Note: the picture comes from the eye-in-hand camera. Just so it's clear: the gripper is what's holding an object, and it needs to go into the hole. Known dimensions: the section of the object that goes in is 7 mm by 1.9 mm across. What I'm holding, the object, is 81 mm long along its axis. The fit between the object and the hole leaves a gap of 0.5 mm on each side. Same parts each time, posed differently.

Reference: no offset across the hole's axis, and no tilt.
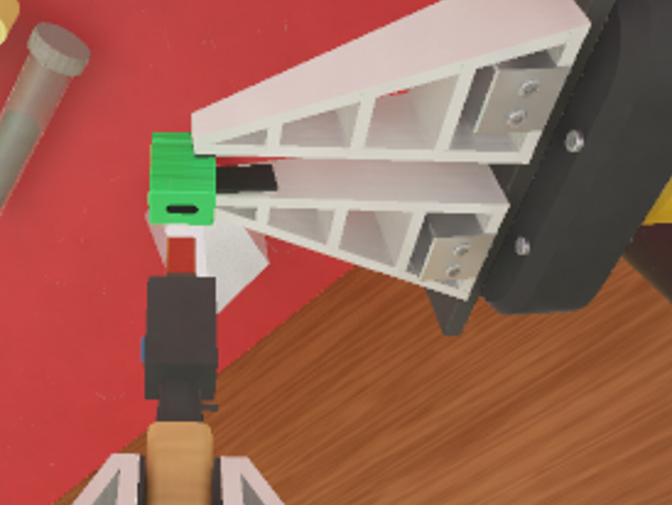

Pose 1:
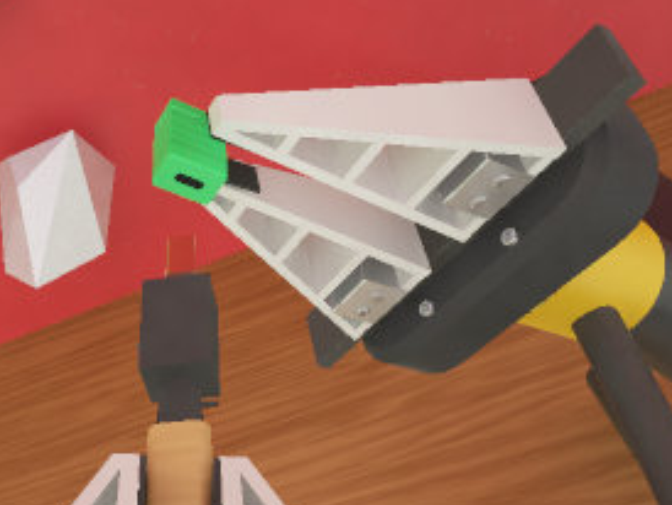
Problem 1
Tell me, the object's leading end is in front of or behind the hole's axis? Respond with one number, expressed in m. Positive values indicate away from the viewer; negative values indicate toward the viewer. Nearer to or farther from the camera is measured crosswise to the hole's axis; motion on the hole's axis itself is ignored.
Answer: +0.002
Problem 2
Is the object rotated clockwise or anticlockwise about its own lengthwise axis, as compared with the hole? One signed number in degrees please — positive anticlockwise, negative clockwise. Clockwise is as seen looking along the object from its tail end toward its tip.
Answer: +38
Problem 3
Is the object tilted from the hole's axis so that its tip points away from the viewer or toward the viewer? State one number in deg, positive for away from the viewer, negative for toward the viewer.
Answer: 0
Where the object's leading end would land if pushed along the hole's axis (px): [182, 186]
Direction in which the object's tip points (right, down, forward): [0.03, -0.77, 0.64]

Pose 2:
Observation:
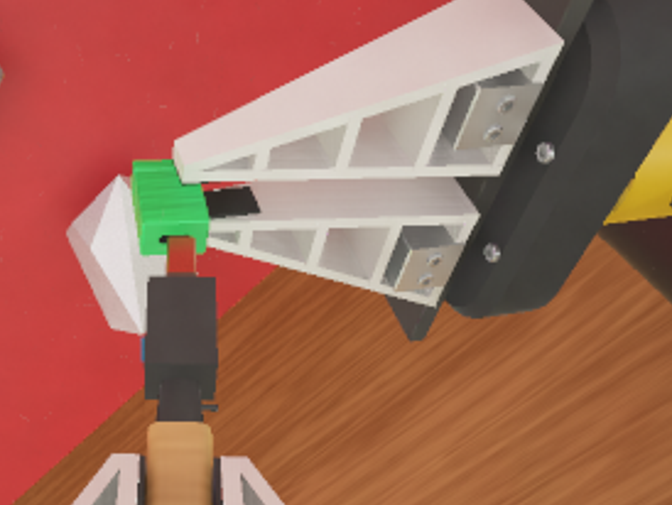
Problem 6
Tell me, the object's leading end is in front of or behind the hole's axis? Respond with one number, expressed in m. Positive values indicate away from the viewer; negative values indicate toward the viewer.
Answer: -0.001
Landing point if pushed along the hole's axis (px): [180, 234]
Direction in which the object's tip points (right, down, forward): [0.03, -0.77, 0.64]

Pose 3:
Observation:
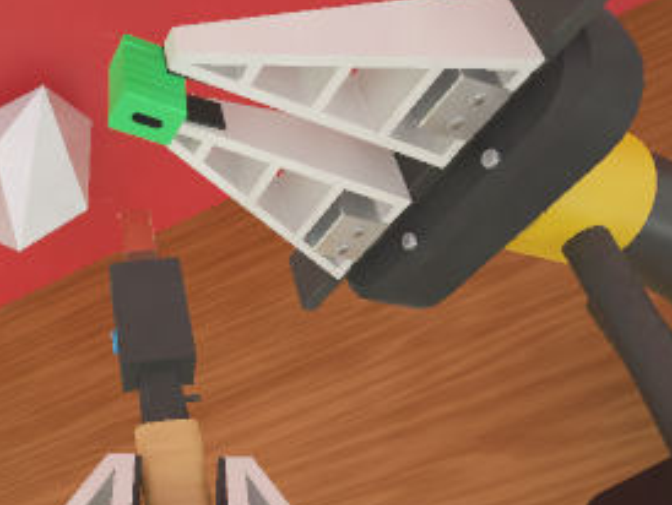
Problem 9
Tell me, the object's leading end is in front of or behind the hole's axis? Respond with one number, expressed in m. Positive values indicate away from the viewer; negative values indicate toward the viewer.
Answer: +0.007
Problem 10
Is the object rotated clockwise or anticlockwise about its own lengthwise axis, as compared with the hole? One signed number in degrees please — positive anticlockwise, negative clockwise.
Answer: +23
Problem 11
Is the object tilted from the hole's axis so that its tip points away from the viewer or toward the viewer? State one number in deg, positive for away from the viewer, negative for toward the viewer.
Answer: -6
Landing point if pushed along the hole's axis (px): [133, 144]
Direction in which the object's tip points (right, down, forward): [-0.13, -0.85, 0.50]
